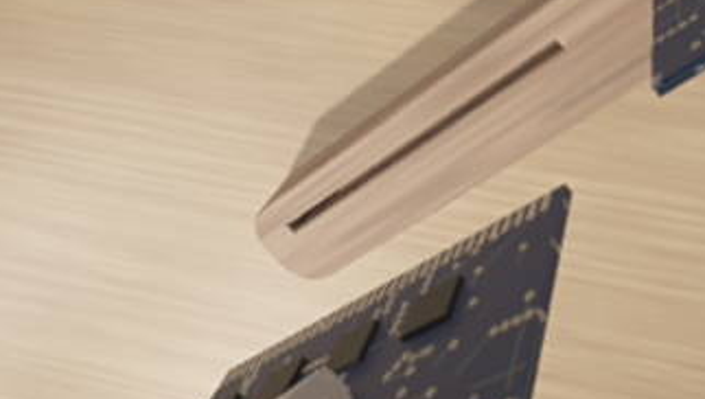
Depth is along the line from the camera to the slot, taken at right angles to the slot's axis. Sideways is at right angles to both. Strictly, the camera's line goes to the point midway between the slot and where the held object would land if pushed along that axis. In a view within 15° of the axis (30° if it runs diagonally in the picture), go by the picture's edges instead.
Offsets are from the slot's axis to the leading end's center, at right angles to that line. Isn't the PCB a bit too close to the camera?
No
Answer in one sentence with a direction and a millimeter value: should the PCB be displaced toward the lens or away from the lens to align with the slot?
It should be displaced 1.9 mm toward the lens.
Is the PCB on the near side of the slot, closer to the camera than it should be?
No
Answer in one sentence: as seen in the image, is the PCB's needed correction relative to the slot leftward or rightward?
Its needed correction is leftward.
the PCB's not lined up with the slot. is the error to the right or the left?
to the right
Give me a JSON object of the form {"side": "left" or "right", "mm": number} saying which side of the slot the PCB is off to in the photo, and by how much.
{"side": "right", "mm": 6.3}
